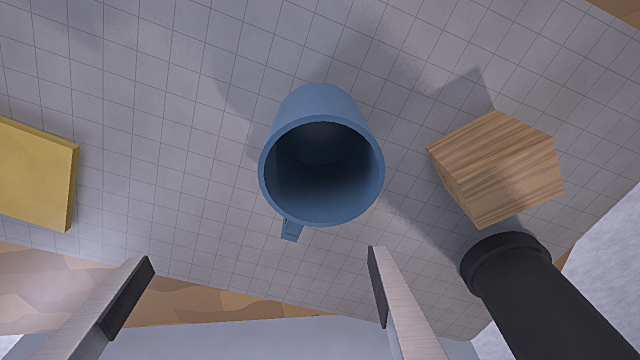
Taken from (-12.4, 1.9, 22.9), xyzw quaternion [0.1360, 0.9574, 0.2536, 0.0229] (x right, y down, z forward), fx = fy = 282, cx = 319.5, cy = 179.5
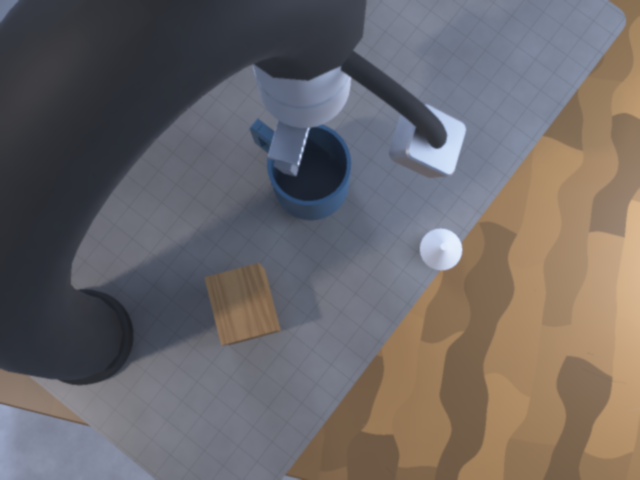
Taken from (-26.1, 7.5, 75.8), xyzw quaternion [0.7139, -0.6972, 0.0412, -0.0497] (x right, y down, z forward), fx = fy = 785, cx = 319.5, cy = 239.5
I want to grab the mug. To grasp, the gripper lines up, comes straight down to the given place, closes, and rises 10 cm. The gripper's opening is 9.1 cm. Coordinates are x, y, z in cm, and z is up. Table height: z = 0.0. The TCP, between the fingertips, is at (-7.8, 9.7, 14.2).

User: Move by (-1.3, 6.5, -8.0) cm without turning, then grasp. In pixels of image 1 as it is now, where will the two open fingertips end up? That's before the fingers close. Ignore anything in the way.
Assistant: (265, 241) and (382, 236)

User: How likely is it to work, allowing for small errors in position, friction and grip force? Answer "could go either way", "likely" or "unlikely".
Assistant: unlikely

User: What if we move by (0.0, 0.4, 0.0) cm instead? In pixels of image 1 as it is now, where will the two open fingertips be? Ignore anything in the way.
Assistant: (157, 271) and (369, 261)

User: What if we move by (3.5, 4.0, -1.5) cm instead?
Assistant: (148, 307) and (314, 300)

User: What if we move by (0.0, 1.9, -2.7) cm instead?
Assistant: (196, 250) and (365, 242)

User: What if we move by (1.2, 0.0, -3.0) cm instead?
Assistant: (158, 226) and (334, 218)

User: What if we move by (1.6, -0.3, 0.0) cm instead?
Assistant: (114, 267) and (329, 257)

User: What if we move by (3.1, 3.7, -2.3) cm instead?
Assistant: (159, 290) and (319, 283)

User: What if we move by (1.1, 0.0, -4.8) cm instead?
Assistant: (176, 205) and (334, 198)

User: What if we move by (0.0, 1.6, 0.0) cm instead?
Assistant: (172, 289) and (374, 280)
